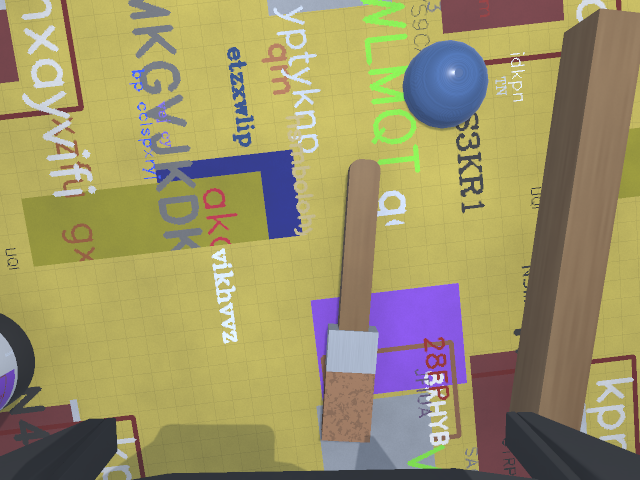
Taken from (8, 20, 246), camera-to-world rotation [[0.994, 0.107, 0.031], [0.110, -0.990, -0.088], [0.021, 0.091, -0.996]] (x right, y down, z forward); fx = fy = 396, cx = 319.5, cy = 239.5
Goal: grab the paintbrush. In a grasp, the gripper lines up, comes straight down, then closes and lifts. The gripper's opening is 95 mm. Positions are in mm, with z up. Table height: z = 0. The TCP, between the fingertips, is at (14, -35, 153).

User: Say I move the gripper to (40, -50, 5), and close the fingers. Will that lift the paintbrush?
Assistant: Yes
